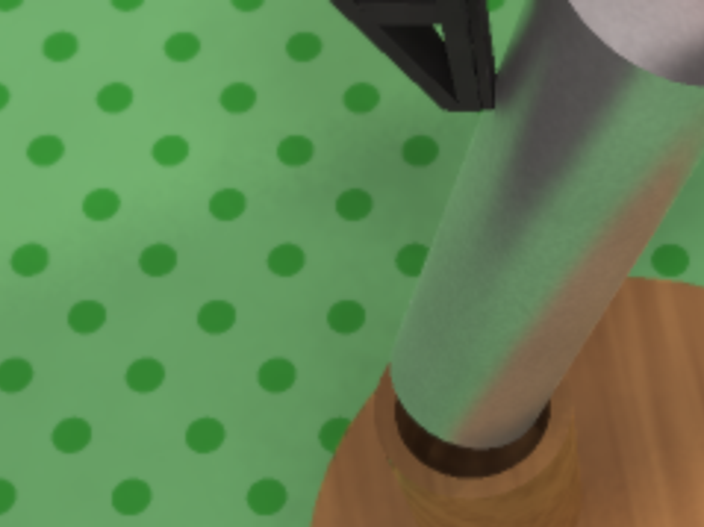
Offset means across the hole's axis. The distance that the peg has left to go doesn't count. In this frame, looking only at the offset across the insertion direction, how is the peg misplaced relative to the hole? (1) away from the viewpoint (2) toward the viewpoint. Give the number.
1

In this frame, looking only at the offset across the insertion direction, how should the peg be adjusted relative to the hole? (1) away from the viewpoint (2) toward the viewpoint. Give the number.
2

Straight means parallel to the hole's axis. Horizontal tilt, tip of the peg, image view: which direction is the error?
Left
